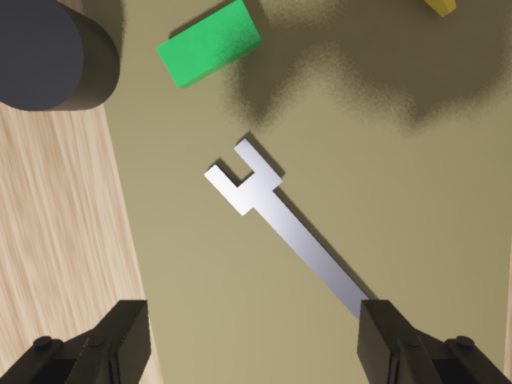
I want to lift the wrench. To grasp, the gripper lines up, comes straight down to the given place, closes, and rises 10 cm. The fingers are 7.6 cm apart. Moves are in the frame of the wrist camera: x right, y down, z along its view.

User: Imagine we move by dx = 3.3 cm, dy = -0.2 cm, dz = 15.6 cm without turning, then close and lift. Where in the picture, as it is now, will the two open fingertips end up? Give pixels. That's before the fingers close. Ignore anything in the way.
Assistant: (249, 250) and (342, 250)

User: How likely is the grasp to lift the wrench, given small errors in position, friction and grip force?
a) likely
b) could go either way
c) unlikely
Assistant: a
